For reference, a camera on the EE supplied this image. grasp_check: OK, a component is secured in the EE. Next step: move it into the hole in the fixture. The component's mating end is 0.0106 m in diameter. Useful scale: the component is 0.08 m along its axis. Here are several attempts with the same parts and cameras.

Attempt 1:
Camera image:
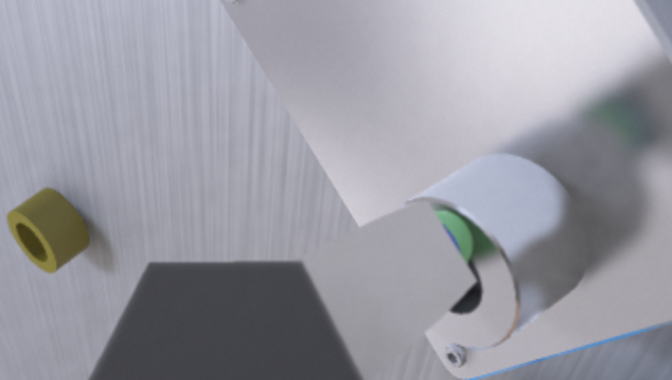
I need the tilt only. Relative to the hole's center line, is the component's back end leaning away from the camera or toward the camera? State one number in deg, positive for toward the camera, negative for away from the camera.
0.0
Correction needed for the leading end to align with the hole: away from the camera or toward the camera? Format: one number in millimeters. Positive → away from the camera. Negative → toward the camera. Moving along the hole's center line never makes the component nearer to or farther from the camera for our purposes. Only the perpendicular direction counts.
5.6
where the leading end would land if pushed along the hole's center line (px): (451, 235)

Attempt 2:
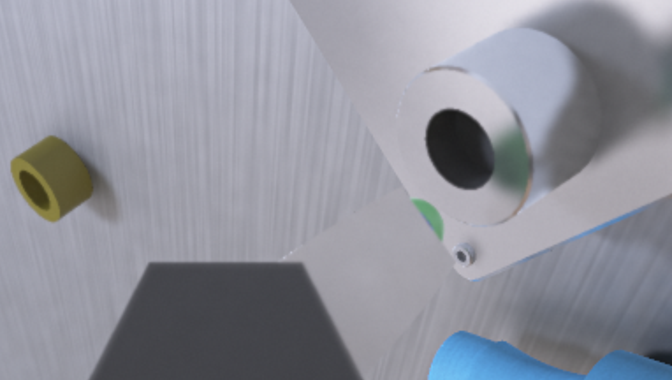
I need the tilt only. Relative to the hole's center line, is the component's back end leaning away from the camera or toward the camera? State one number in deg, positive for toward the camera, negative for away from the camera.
5.3
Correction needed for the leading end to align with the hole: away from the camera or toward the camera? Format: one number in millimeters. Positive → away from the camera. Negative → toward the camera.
-3.9
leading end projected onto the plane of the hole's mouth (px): (463, 195)
